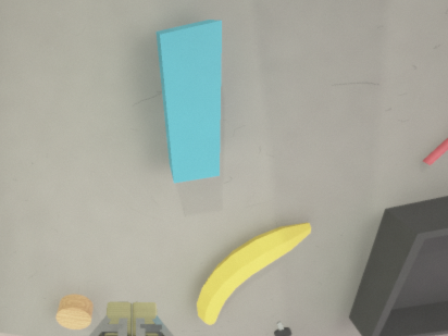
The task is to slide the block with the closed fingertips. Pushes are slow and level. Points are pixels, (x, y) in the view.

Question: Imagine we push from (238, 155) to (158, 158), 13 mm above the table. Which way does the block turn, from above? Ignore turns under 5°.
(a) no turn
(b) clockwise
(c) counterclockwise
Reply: b
